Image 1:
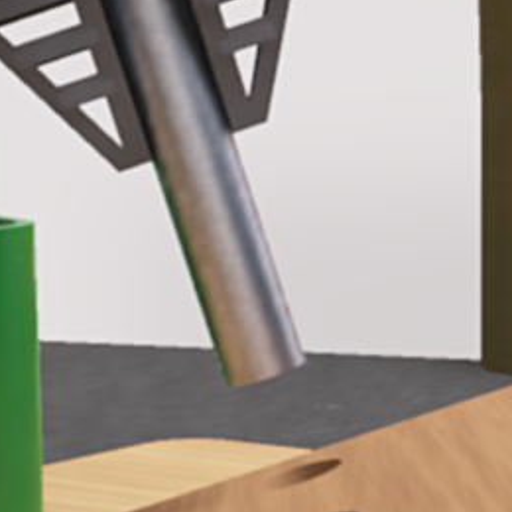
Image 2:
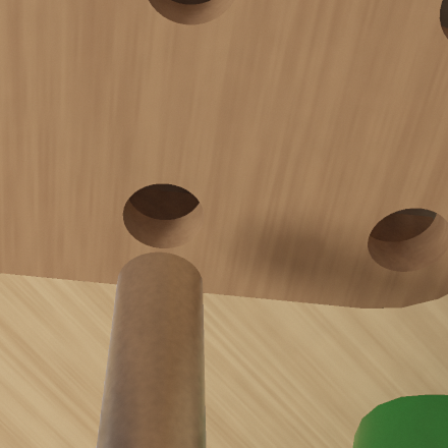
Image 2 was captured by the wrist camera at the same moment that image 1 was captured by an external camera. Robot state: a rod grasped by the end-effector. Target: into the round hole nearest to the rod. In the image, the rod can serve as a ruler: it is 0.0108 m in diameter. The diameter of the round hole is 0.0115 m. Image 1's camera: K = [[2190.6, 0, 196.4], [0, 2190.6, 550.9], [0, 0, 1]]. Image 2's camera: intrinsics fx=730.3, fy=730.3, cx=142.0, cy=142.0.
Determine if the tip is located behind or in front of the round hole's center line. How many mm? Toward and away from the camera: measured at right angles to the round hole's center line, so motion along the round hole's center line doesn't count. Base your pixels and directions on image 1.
0 mm
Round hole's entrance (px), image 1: (299, 474)
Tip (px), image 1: (265, 372)
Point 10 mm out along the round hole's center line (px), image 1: (275, 402)
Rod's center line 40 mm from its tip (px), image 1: (166, 69)
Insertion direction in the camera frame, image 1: [0.32, 0.93, 0.20]
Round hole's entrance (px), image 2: (163, 216)
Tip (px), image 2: (159, 285)
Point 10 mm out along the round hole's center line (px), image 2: (161, 263)
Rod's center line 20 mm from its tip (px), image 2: (152, 420)
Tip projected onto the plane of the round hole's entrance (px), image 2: (163, 217)
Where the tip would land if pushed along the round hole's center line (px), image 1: (299, 474)
